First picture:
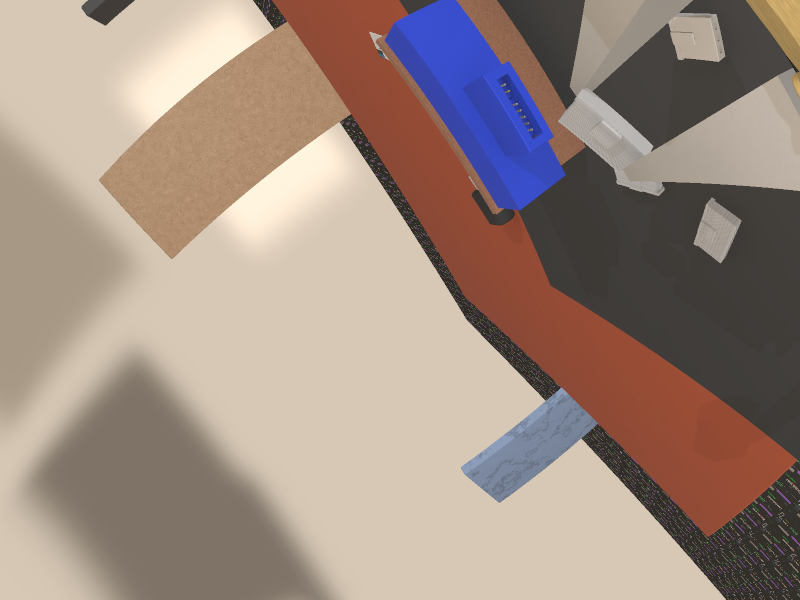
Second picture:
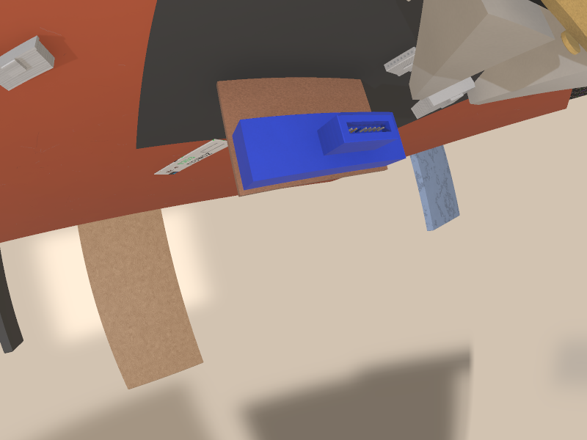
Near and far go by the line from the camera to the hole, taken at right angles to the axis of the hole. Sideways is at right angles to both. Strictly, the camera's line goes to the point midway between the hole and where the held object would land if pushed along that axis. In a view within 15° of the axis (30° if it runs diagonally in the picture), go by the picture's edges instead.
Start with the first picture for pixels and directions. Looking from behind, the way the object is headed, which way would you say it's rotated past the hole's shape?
Counterclockwise.
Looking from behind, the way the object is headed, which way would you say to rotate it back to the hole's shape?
Clockwise.
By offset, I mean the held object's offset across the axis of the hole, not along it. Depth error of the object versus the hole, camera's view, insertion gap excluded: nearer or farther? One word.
farther
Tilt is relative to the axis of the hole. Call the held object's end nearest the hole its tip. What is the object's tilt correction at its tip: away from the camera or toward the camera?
The tip needs 6° toward the camera.
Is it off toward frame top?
No
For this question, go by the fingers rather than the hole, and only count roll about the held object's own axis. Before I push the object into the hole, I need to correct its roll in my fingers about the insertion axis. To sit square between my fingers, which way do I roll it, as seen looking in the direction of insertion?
Clockwise
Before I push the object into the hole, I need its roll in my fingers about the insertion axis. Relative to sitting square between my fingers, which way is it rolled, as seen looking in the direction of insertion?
Counterclockwise
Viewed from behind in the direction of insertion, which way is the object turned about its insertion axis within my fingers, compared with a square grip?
Anticlockwise
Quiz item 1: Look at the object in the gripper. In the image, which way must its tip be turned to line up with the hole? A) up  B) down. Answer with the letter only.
A
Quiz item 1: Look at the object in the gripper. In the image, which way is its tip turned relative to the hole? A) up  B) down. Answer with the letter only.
B
